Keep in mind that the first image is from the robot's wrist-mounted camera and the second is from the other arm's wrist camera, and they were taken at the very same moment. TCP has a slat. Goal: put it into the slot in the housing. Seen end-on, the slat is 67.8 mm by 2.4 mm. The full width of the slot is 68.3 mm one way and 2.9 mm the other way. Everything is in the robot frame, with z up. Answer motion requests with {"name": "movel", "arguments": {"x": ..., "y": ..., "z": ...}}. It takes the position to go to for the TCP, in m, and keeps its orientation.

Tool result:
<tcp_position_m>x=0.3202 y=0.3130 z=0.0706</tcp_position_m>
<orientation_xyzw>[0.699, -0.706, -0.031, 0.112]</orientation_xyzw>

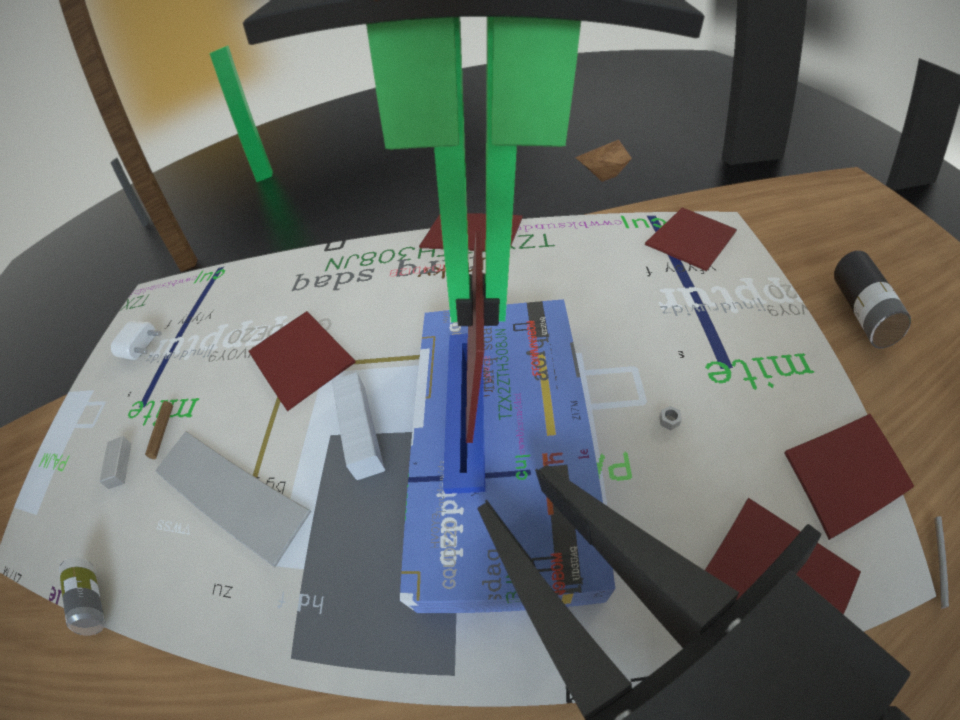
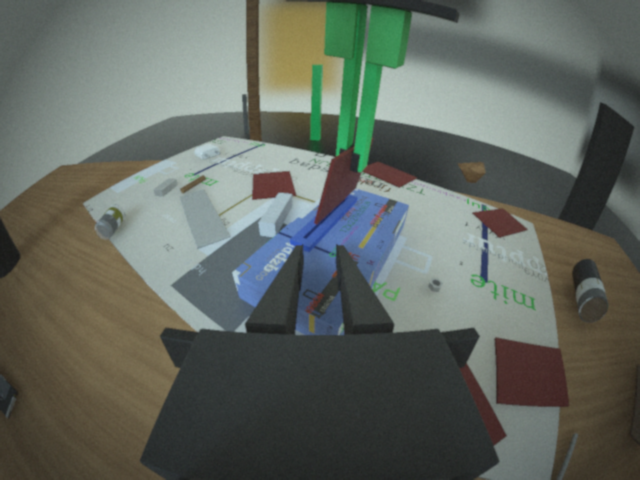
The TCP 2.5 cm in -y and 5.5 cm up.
{"name": "movel", "arguments": {"x": 0.3202, "y": 0.2880, "z": 0.1256}}
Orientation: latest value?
[0.699, -0.706, -0.031, 0.112]
